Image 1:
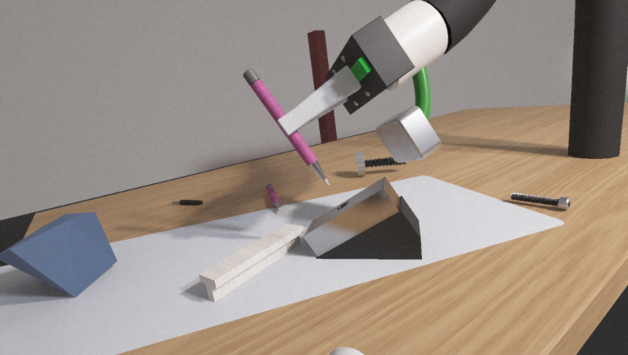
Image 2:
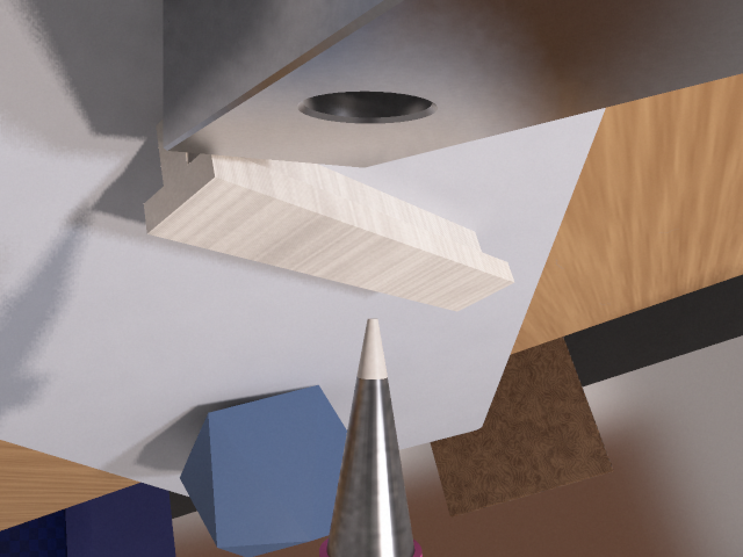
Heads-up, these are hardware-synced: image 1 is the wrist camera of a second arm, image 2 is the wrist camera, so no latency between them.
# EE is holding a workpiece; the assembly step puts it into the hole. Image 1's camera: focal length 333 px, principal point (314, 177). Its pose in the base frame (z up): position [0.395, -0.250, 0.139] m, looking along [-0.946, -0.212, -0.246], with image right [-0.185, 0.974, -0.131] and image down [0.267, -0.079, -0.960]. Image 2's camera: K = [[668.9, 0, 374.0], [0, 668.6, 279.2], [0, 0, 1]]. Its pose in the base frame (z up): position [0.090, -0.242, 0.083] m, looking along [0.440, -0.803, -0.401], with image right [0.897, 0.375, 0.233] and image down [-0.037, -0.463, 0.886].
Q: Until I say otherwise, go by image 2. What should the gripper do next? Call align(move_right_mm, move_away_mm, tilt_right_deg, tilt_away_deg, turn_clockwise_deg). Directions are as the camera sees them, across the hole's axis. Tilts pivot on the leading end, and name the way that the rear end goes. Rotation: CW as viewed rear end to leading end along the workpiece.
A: align(-0.7, 0.4, 0, 0, 0)
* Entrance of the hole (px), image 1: (342, 205)
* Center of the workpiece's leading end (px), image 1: (328, 185)
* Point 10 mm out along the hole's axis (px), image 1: (336, 196)
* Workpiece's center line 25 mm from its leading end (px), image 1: (312, 162)
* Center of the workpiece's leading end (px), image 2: (372, 318)
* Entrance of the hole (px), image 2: (367, 109)
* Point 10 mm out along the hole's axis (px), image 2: (366, 205)
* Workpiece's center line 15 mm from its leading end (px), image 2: (371, 461)
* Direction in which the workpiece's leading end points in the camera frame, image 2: [0.01, -1.00, -0.02]
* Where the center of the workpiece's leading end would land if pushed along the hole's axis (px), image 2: (374, 108)
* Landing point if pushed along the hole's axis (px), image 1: (343, 205)
